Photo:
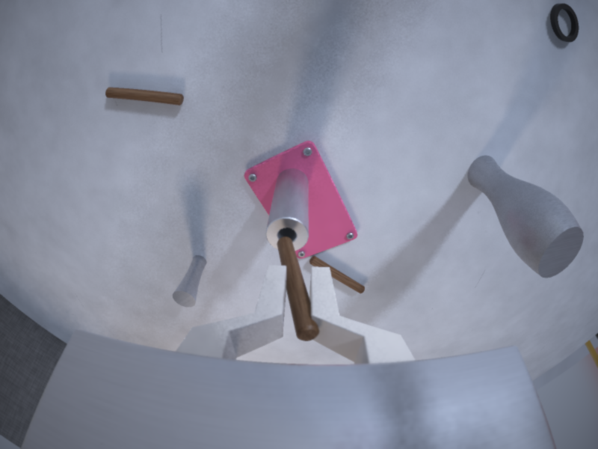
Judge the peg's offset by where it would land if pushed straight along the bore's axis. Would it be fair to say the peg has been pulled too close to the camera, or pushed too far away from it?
pushed
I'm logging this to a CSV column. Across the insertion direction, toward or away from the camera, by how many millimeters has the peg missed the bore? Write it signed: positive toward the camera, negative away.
-1.3
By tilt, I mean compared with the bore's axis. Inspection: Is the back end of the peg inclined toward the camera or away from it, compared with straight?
The back end is inclined 9° toward the camera.
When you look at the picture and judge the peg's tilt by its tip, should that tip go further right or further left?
The tip should go further right.
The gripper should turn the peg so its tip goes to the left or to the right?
So the tip goes to the right.
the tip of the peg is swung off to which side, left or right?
left
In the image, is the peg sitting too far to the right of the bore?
No
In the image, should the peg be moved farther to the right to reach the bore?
Yes
